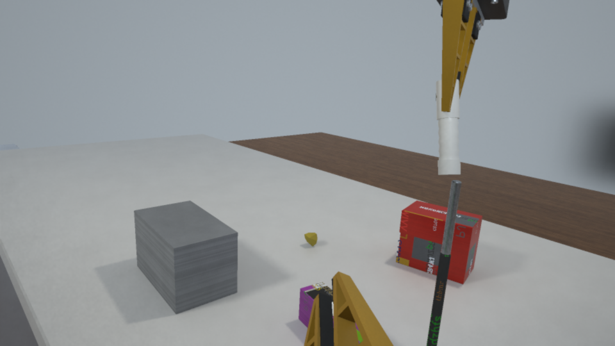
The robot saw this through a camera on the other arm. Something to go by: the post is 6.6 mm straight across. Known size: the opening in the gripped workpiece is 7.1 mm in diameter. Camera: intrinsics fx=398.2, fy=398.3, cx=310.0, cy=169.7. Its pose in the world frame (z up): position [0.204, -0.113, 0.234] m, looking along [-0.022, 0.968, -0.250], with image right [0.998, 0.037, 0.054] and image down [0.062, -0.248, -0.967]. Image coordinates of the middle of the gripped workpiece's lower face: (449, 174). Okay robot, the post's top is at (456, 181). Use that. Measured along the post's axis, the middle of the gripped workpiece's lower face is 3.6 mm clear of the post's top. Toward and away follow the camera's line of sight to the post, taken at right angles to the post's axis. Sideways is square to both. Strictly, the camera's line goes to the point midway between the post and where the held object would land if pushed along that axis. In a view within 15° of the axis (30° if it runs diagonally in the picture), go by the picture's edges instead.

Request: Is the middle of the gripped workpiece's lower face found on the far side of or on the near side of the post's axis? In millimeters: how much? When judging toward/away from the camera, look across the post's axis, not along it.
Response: Can't tell exactly from this view: probably between 3.0 mm to the near side and 10.0 mm to the far side. A closer look or another angle would help.
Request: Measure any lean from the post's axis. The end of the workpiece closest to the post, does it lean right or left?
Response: It leans right.
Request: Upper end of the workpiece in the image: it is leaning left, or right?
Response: left
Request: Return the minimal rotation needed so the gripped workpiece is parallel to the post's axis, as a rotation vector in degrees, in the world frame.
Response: [15, 5, 0]
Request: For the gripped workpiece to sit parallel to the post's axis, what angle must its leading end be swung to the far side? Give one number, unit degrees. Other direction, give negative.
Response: 13
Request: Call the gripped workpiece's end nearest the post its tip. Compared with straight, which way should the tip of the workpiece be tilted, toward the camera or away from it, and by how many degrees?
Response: Away from the camera, 13°
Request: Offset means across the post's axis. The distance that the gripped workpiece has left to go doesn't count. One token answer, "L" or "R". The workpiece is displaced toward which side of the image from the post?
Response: L
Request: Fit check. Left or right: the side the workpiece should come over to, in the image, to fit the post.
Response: Right
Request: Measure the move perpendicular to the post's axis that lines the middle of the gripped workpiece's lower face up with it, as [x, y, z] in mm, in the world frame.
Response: [4.9, -2.6, 0.0]
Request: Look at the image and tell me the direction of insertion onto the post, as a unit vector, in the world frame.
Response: [0.00, 0.00, -1.00]
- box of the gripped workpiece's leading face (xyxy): [438, 174, 460, 174]
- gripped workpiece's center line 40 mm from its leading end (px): (448, 118)
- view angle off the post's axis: 76 deg
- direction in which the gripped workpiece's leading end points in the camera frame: [0.02, 1.00, -0.02]
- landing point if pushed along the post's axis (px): (448, 179)
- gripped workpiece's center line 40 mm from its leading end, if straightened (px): (457, 117)
